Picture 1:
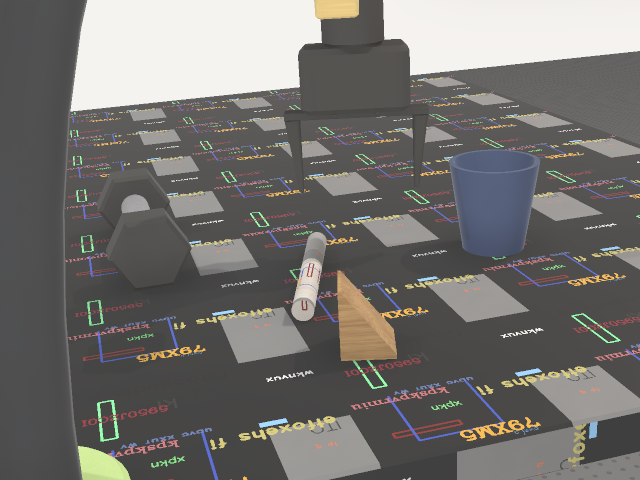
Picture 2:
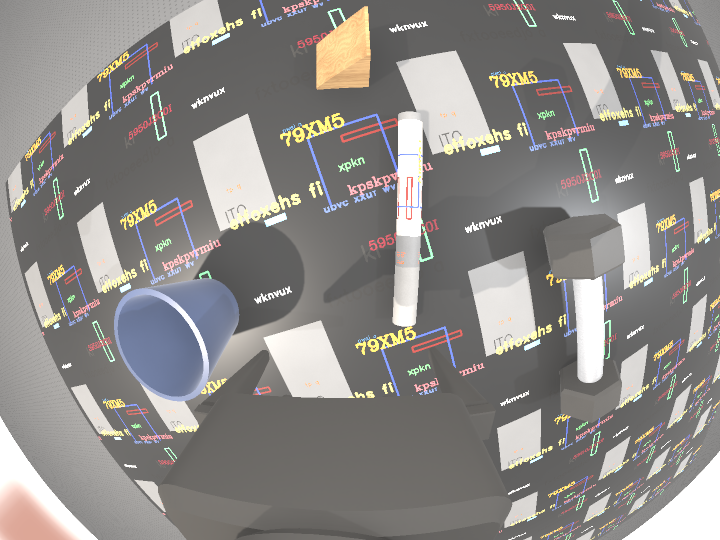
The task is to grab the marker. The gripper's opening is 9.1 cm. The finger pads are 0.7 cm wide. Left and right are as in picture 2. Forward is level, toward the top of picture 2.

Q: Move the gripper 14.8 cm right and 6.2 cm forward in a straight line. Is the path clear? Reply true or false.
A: false
